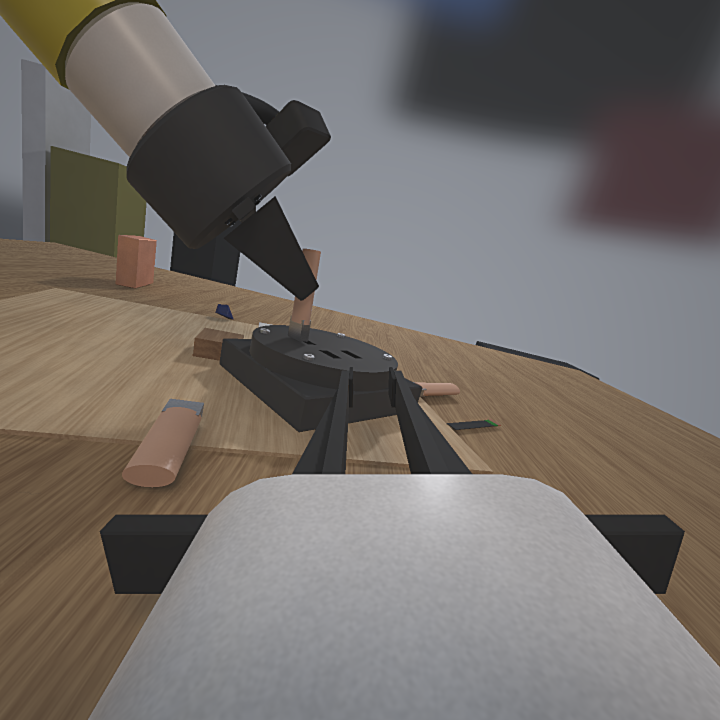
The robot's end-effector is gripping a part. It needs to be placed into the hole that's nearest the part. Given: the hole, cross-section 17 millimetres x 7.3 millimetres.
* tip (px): [297, 338]
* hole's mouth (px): [305, 341]
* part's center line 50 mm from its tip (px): [308, 267]
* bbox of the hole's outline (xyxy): [295, 337, 316, 344]
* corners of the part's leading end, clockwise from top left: [288, 336], [295, 336], [307, 341], [299, 341]
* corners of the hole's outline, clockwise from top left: [295, 337], [303, 337], [316, 344], [308, 344]
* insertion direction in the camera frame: [-0.24, 0.93, 0.27]
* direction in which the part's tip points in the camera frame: [-0.19, 0.95, 0.23]
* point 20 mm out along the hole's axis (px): [311, 314]
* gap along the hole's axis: 1.4 mm
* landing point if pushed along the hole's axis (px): [297, 340]
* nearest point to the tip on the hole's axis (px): [306, 339]
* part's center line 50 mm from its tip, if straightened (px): [311, 268]

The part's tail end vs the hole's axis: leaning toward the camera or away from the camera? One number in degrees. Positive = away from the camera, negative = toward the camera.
3

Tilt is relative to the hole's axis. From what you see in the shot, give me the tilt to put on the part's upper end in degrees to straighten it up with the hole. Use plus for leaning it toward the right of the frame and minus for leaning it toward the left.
2°

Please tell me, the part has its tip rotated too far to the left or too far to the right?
Too far to the right.

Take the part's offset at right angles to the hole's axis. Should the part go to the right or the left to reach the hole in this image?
The right

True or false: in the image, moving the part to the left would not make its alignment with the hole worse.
False

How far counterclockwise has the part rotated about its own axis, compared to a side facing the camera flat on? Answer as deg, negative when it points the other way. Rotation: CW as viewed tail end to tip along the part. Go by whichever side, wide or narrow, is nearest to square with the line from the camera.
33

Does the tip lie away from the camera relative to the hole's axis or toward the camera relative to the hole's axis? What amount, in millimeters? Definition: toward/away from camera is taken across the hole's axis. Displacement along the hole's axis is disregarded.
Can't tell exactly from this view: probably between 10.0 mm toward and 4.0 mm away. I'd look again from closer, or from another side.

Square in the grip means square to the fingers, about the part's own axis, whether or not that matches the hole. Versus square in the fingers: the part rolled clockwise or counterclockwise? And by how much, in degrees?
counterclockwise, 25°
